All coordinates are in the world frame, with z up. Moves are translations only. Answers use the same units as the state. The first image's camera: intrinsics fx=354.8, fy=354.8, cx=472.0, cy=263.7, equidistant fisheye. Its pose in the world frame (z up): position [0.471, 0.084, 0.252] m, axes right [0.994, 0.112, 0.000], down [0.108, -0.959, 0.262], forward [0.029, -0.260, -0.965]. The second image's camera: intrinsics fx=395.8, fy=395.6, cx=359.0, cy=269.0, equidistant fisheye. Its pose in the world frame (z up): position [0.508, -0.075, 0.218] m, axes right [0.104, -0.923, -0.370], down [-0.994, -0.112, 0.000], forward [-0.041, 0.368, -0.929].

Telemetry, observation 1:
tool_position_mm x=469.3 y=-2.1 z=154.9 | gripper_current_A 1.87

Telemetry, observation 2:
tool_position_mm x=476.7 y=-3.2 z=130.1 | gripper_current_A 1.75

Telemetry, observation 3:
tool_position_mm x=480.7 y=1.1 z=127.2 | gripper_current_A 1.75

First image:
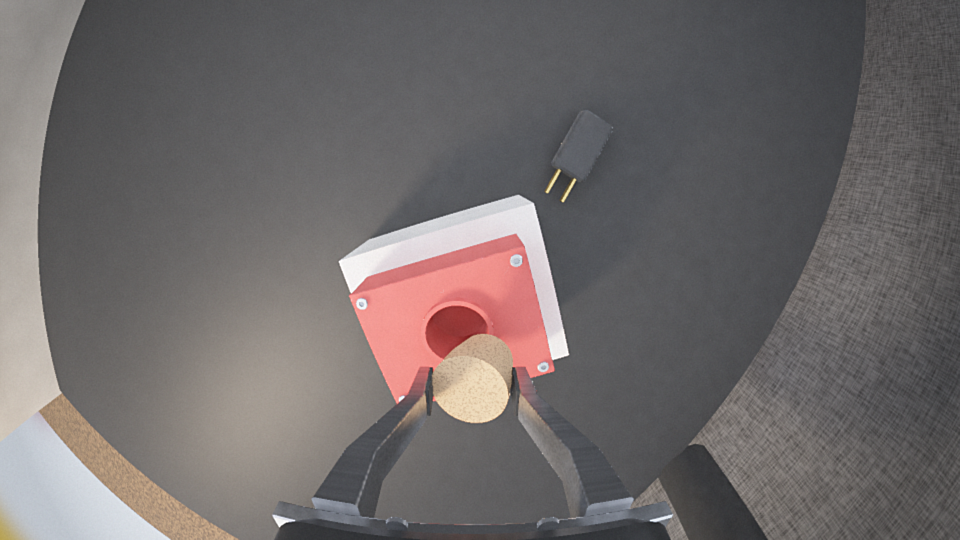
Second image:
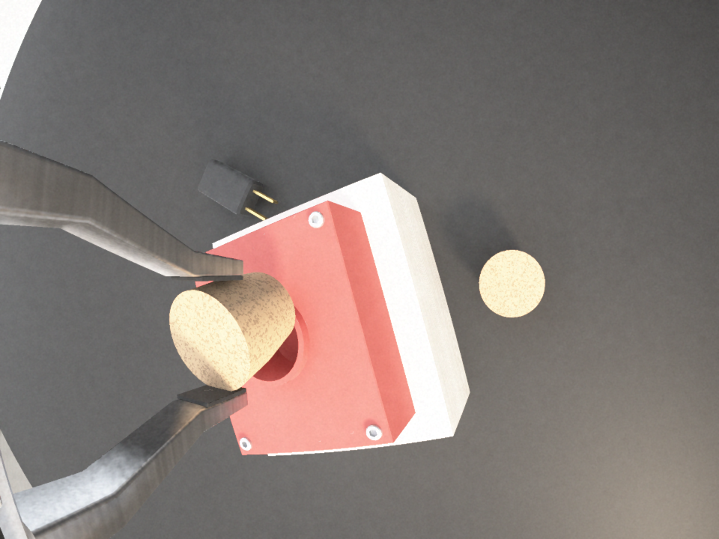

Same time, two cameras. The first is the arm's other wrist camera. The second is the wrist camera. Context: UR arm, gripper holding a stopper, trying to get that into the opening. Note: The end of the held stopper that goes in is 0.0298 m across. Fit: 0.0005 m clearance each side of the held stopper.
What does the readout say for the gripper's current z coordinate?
127.2 mm

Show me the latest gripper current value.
1.75 A
